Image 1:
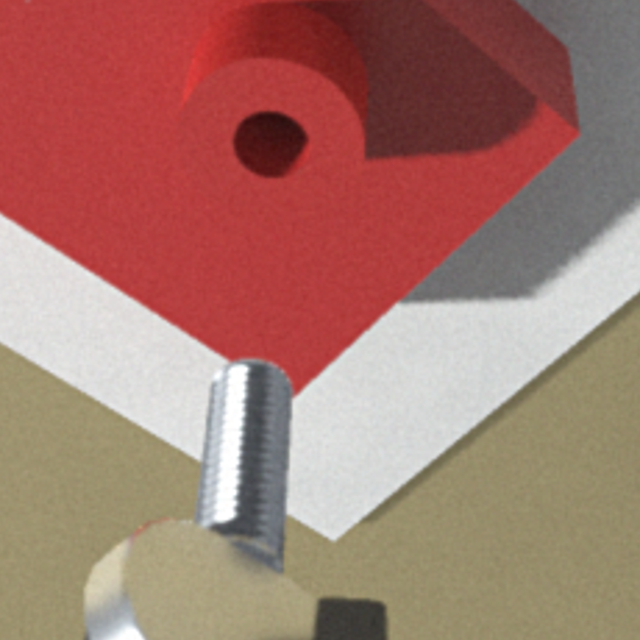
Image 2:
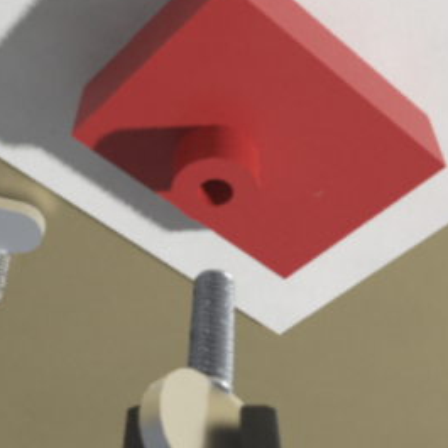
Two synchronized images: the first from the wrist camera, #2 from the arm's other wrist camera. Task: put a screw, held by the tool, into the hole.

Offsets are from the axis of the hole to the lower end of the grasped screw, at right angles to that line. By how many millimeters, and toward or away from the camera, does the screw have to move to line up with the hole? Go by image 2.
6.6 mm away from the camera.
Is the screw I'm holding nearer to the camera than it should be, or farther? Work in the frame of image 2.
It's nearer than it should be.
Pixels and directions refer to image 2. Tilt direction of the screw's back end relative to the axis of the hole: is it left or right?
Left
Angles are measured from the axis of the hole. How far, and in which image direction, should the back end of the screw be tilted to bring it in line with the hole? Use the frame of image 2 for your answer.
1.6° to the right
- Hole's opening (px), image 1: (271, 145)
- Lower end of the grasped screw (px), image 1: (252, 388)
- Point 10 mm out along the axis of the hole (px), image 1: (264, 196)
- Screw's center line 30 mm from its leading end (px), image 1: (231, 625)
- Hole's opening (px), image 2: (215, 192)
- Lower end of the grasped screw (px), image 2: (214, 282)
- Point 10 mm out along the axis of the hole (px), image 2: (215, 222)
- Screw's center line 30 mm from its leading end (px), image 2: (207, 425)
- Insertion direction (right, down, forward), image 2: [0.03, -0.57, 0.82]
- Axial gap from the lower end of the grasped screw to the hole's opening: 33.0 mm
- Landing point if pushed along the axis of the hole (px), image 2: (215, 170)
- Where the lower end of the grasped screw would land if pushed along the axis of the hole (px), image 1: (276, 197)
